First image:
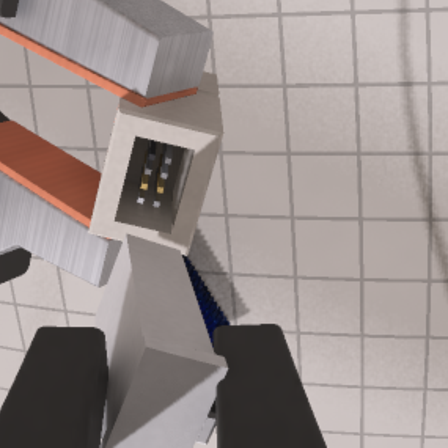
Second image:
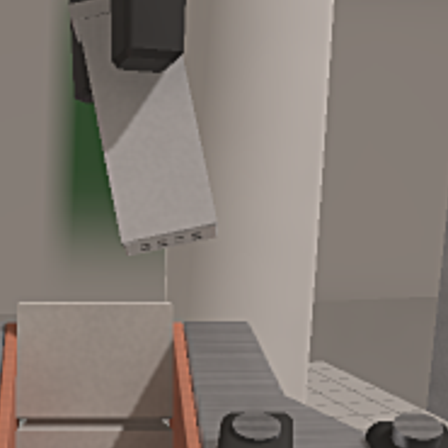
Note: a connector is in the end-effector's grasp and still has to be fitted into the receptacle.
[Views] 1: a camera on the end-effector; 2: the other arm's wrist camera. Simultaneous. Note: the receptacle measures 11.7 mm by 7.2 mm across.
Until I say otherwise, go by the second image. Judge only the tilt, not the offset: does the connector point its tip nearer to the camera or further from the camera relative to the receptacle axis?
Nearer
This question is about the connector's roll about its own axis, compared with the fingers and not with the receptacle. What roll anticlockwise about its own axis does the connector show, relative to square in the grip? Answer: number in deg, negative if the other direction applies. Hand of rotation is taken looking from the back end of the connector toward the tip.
-22
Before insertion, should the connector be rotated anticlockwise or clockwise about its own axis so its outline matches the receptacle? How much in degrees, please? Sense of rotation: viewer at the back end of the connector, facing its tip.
Anticlockwise, 7 degrees
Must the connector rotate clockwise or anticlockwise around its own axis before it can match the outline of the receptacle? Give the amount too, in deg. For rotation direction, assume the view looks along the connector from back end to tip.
Anticlockwise, 7 degrees
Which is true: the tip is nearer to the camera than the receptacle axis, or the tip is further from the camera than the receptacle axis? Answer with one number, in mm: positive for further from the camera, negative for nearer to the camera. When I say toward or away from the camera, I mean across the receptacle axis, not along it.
0.8
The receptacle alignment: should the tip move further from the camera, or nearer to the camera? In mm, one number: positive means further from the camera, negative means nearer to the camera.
-0.8
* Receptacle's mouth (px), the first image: [153, 186]
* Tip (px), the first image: [136, 282]
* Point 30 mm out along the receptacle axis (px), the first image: [141, 336]
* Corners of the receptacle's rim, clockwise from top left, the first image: [135, 135], [195, 149], [171, 234], [114, 221]
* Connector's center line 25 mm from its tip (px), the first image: [156, 394]
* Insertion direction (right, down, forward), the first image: [-0.03, -0.24, 0.97]
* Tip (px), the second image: [171, 241]
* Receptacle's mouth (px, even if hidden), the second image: [93, 307]
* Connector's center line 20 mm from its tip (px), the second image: [138, 77]
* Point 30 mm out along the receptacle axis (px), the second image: [93, 49]
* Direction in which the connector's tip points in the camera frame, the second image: [0.18, 0.97, -0.15]
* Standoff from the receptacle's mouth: 7.7 mm
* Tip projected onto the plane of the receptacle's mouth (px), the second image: [171, 307]
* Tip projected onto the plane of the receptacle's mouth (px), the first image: [140, 249]
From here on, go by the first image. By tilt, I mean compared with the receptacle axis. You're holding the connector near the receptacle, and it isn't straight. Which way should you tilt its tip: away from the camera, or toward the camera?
toward
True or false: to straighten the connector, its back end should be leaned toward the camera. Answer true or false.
false
